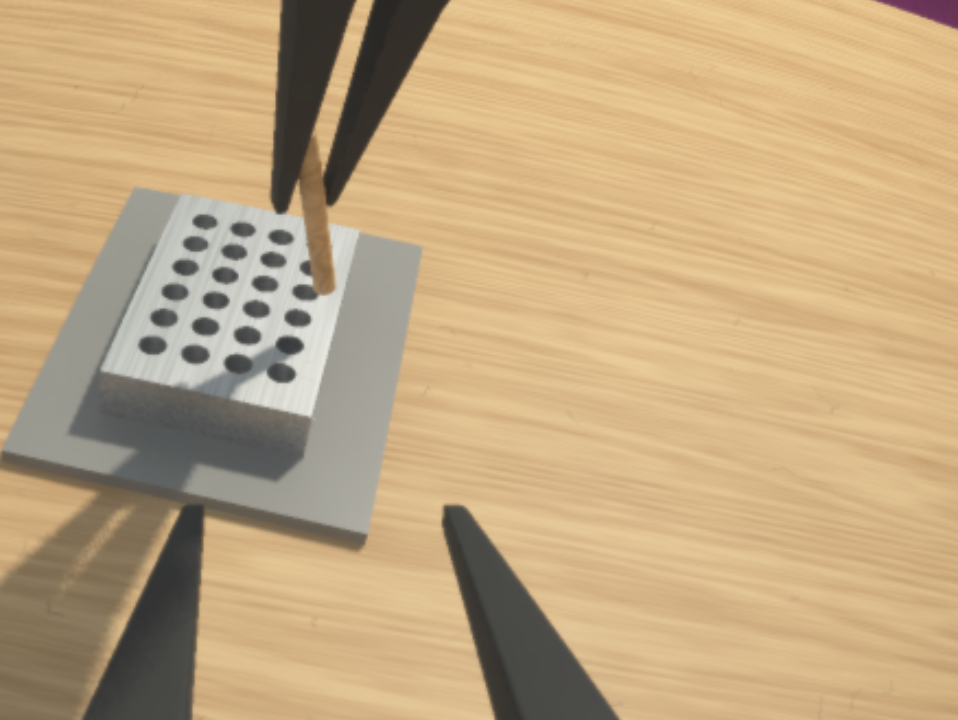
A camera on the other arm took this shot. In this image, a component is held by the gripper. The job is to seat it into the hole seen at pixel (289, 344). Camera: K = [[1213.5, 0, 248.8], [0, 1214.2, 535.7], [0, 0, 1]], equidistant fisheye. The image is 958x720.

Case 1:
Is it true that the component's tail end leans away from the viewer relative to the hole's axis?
no
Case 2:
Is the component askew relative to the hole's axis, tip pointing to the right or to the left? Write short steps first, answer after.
Tip at (324,287)
30 mm back along its center line: (312,196)
If it were straight, that would be at (342,190)
The difference has a component of 28.1 px to the left
At about 4.26 px/mm, that's 28.1 / 4.26 = 6.6 mm
Its tail end leans asin(6.6 / 30) = 13° that way, so its tip points to the right
Final answer: right
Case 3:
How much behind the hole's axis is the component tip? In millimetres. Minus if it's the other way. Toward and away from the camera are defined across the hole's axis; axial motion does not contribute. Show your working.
Tip at (324,287), hole at (289,344)
Gap along the axis ≈ 13.6 mm
Pushed straight in, it lands at (317,327)
Its miss has a component of 22.0 px away from the viewer
Scale that way ≈ 2.54 px/mm
Offset = 22.0 / 2.54 = 8.7 mm
Final answer: +8.7
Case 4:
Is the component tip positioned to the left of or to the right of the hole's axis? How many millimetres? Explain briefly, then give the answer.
Tip at (324,287), hole at (289,344)
Gap along the axis ≈ 13.6 mm
Pushed straight in, it lands at (317,327)
Its miss has a component of 24.3 px to the right
Scale that way ≈ 3.9 px/mm
Offset = 24.3 / 3.9 = 6.2 mm
Final answer: 6.2 mm right
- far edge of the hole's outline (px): (291,335)
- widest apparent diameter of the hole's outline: 29 px
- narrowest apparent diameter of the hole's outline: 19 px
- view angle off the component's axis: 46°
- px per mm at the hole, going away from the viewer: 2.6
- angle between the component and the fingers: 19°
